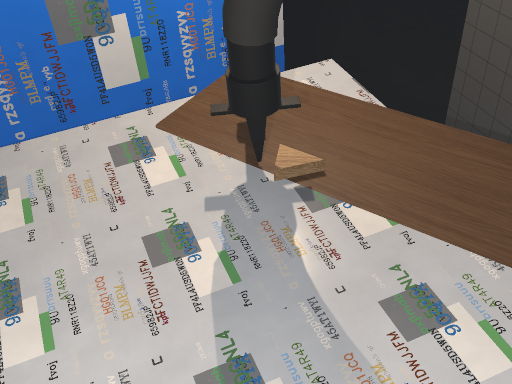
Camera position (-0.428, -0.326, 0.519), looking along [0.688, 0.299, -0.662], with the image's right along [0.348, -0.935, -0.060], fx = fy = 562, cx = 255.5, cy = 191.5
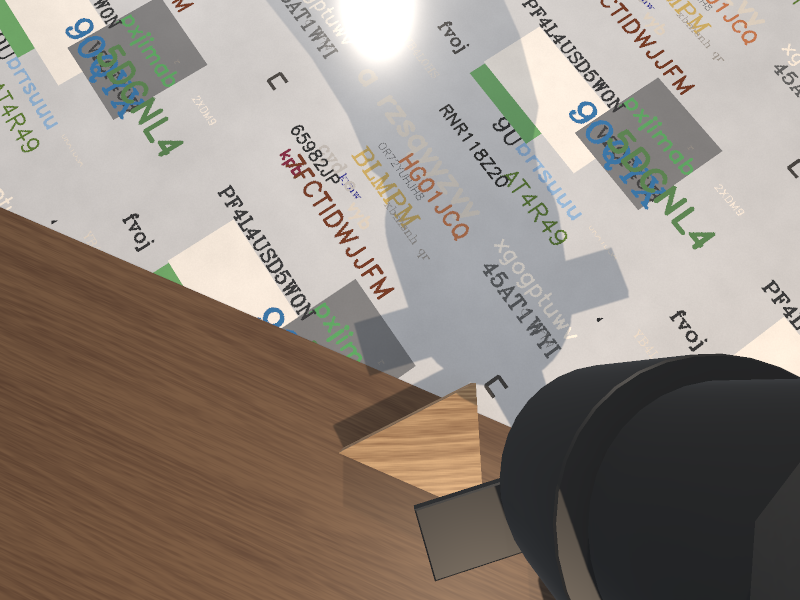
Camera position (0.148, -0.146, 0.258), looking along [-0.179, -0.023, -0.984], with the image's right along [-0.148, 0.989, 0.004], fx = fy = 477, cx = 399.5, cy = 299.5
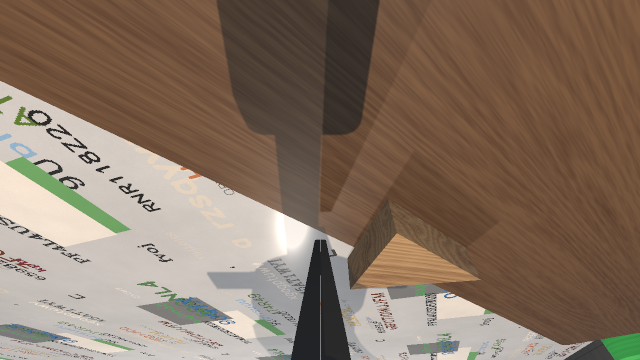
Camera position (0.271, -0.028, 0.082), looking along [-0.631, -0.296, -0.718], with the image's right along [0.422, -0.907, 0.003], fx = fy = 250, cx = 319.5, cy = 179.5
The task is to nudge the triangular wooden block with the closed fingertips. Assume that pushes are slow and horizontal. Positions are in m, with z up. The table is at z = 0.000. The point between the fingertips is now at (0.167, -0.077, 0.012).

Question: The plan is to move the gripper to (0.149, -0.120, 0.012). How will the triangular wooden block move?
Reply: It slides, and turns counterclockwise by about 30° (seen from above).

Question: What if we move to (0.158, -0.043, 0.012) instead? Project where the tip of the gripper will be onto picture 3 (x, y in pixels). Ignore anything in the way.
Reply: (251, 237)

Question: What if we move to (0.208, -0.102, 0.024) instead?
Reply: (418, 234)
